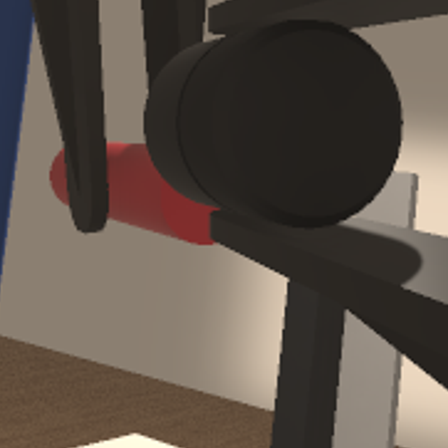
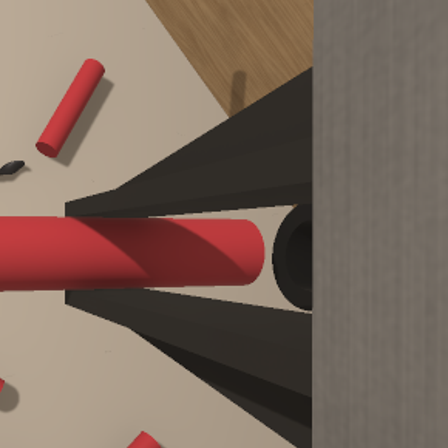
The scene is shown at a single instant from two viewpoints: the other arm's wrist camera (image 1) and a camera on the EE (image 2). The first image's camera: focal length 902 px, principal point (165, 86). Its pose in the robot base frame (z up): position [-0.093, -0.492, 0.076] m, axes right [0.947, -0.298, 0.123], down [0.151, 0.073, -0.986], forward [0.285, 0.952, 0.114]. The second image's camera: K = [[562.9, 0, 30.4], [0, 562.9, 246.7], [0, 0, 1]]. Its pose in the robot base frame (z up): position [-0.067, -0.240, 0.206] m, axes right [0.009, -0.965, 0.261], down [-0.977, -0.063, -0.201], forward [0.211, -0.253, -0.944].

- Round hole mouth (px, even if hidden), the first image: (223, 123)
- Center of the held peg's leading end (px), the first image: (206, 195)
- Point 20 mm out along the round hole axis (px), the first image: (186, 123)
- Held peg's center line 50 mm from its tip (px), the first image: (120, 181)
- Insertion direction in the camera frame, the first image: [0.29, -0.04, -0.96]
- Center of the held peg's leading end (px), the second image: (242, 252)
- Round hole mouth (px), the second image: (311, 254)
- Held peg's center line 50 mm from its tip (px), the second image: (70, 253)
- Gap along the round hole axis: 11 mm
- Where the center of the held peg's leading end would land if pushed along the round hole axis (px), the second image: (274, 254)
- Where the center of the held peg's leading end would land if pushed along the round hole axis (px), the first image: (227, 200)
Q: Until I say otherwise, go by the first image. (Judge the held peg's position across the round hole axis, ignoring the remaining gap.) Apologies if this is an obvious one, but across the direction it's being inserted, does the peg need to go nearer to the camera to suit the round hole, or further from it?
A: nearer
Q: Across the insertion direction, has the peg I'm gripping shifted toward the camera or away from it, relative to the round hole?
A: It has shifted away from the camera.
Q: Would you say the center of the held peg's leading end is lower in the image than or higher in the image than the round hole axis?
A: Lower
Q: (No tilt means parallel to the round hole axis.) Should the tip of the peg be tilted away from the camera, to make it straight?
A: No
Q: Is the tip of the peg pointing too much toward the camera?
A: No
